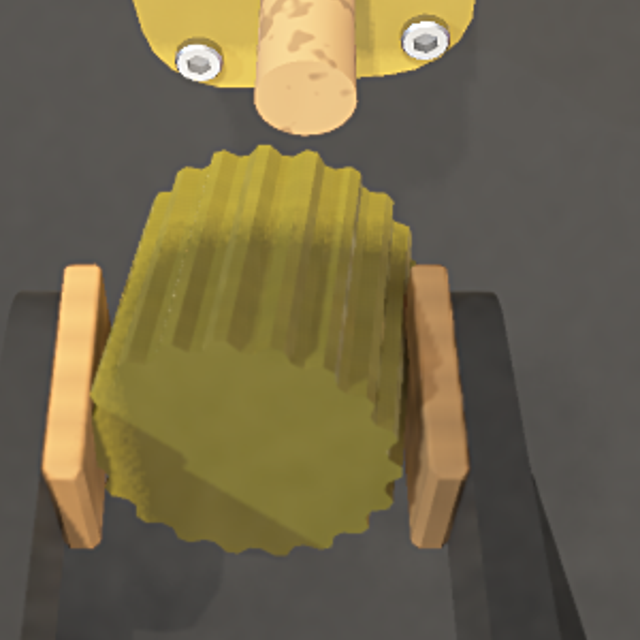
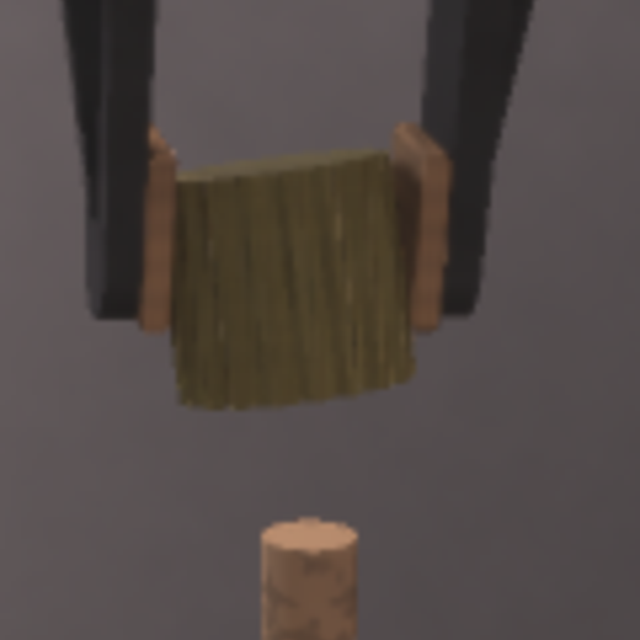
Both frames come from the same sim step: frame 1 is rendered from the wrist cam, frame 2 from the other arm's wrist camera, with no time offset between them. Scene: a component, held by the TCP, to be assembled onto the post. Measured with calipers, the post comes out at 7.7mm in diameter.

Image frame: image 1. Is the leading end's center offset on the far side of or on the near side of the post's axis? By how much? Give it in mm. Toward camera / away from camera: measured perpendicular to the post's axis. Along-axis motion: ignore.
far side, 2.5 mm
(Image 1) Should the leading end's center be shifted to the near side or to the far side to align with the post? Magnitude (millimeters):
near side, 2.5 mm
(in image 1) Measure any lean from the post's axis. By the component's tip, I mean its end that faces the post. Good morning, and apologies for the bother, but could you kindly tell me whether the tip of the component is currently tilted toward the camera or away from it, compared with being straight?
Away
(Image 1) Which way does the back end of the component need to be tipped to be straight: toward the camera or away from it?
The back end needs to be tipped away from the camera.
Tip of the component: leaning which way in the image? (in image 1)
Right
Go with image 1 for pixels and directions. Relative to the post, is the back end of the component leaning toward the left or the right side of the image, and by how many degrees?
Toward the left side, 6 degrees
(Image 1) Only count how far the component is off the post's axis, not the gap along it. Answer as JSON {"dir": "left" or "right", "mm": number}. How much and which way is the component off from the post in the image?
{"dir": "left", "mm": 1.6}
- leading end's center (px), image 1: (278, 255)
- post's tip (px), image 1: (305, 99)
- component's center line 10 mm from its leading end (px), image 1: (258, 359)
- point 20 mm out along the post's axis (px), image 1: (301, 313)
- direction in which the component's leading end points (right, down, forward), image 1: [0.14, -0.62, 0.77]
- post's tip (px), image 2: (309, 535)
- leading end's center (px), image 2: (297, 388)
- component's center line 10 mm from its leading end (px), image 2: (282, 264)
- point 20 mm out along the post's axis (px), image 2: (312, 297)
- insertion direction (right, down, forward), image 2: [0.01, 0.96, 0.27]
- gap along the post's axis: 13.2 mm
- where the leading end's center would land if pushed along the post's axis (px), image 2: (296, 546)
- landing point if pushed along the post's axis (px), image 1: (283, 121)
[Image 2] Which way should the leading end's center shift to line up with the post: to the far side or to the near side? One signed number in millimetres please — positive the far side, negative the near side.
2.7
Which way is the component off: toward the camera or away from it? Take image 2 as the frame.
Toward the camera, 2.7 mm.
